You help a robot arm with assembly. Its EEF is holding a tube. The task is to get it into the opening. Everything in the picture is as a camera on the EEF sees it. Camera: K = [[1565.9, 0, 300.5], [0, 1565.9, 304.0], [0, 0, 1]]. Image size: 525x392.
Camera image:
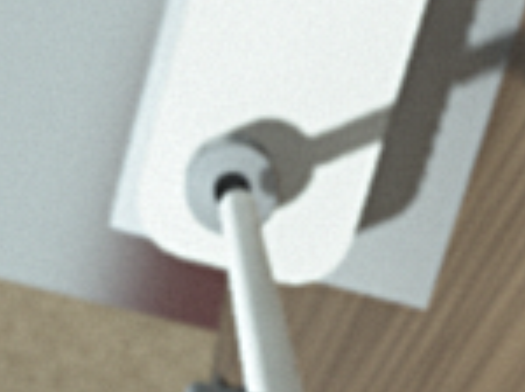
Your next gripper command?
Shift the tube 0.8 mm left and 1.1 mm up in the image. Then push it straight in.
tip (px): [238, 206]
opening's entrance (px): [232, 190]
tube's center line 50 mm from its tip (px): [253, 281]
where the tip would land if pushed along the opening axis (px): [236, 196]
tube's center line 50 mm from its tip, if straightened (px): [253, 282]
